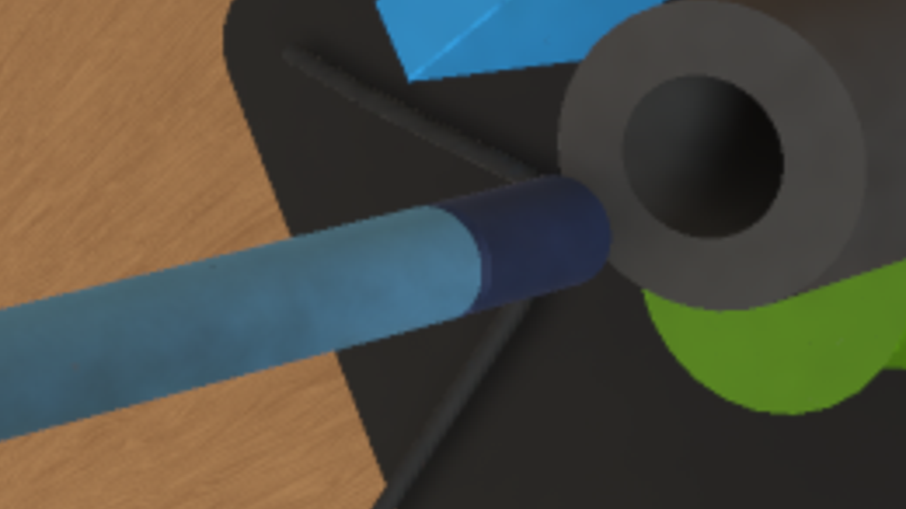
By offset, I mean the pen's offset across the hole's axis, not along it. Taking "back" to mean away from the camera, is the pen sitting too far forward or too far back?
too far back
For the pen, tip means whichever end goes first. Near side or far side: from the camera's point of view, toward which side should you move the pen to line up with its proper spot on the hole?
Near side
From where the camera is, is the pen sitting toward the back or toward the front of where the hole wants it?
back
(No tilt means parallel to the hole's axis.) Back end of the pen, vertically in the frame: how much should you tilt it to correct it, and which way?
2°, down
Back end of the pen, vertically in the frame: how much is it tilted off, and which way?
2°, up
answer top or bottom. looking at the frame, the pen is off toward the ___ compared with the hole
bottom
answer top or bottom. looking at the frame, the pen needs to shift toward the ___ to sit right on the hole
top
